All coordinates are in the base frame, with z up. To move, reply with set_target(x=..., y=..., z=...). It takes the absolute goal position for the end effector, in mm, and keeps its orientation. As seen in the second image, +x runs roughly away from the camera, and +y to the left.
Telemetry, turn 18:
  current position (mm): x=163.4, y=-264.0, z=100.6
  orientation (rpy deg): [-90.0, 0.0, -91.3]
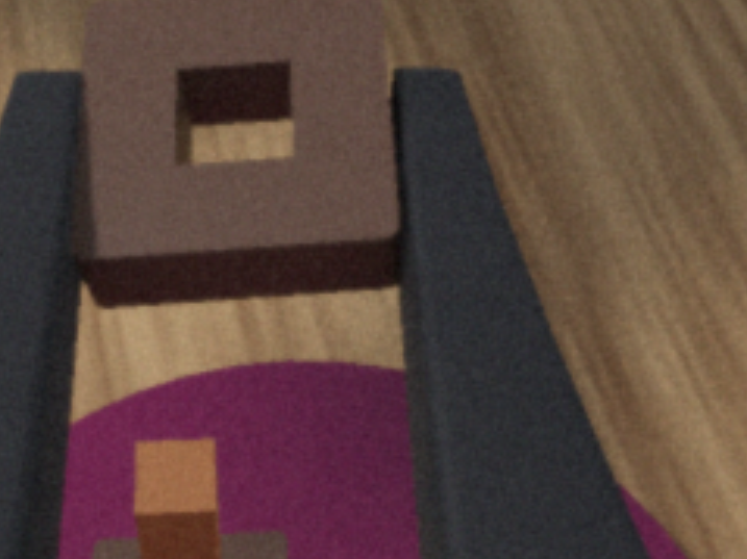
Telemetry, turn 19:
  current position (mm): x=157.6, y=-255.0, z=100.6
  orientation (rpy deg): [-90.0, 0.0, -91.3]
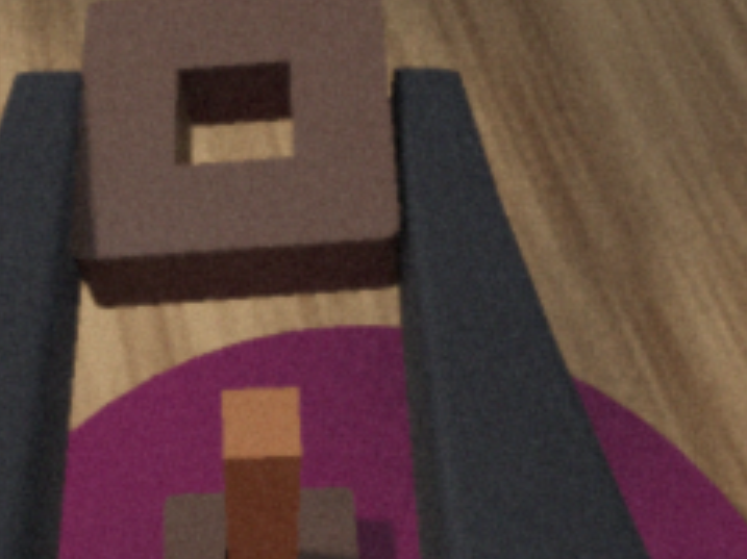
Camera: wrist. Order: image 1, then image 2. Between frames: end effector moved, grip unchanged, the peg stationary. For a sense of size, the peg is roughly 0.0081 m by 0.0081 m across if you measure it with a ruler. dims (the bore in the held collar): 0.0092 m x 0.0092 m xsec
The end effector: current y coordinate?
-255.0
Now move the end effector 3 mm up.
set_target(x=157.6, y=-255.0, z=103.6)
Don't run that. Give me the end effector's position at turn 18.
x=163.4, y=-264.0, z=100.6
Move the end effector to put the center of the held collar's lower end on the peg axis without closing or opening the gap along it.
set_target(x=158.1, y=-256.2, z=100.6)
